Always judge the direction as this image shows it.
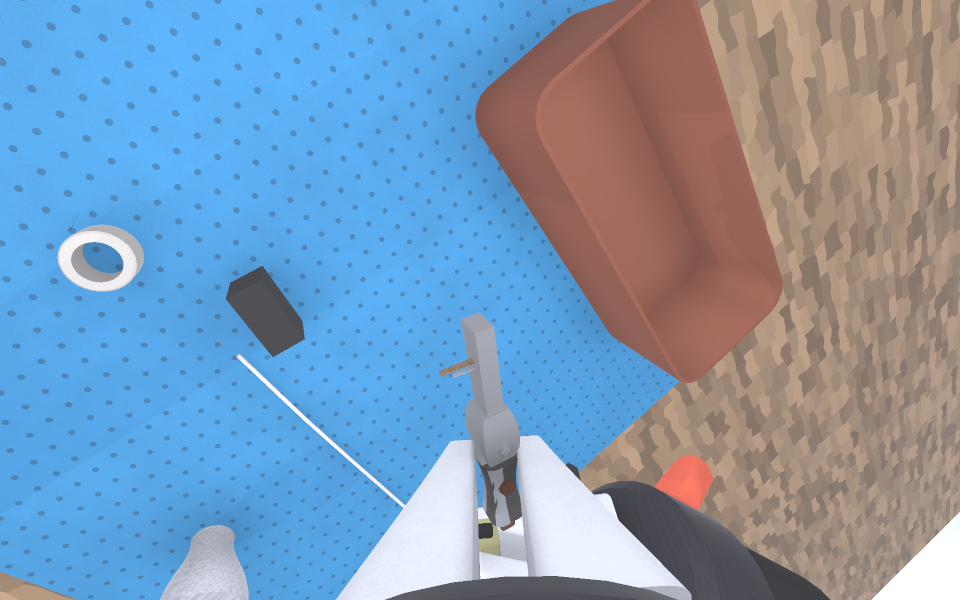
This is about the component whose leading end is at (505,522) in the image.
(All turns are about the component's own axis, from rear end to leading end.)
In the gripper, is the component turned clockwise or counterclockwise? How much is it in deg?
counterclockwise, 25°
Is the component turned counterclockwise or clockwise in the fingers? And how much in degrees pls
counterclockwise, 25°
